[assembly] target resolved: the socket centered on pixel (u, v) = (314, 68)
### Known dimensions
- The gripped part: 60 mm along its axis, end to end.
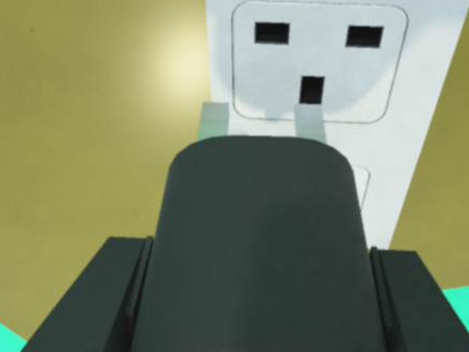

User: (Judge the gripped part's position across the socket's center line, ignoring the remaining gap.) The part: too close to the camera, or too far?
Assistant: Too far
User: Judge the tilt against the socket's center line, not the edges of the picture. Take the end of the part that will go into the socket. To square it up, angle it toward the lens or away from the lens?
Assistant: Away from the lens
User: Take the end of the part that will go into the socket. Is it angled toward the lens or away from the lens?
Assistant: Toward the lens
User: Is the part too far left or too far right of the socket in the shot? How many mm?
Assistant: Left, 14 mm
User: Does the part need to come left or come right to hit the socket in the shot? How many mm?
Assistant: Right, 14 mm
